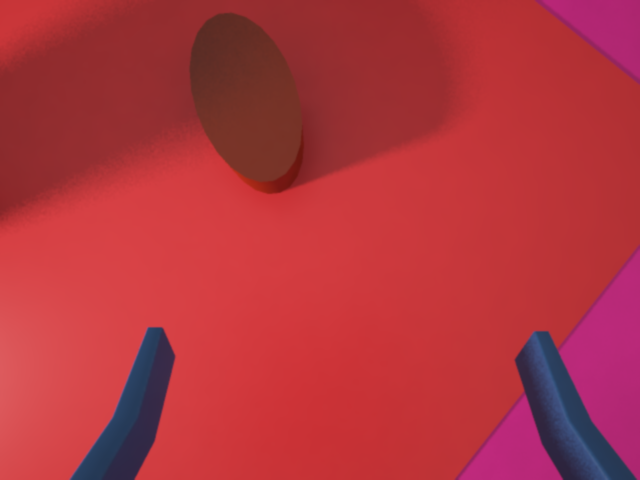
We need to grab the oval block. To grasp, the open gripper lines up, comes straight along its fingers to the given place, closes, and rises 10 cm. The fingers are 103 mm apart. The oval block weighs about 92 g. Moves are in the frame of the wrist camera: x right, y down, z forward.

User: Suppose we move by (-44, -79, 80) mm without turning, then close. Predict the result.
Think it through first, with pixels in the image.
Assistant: Open fingertips: (133, 134) and (353, 137)
Their height above the table: 26 mm
Way in: clear.
The fingers overlap it by 24 mm from their tips.
Width at the pads: 45 mm
Once gripped, the pads press on it about 10° from head-on.
Weight: about 92 g
Center of mass: (251, 109)
The pads can hold that.
Answer: It's held firmly, and lifts cleanly.

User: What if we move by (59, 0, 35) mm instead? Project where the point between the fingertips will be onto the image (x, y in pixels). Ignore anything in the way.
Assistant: (501, 322)

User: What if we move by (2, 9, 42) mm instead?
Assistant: (346, 341)

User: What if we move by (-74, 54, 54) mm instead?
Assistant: (158, 447)

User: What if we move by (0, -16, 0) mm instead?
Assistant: (347, 289)

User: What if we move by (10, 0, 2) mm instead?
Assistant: (379, 342)

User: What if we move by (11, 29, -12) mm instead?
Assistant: (390, 464)

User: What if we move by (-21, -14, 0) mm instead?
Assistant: (275, 297)

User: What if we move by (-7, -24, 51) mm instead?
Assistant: (321, 255)
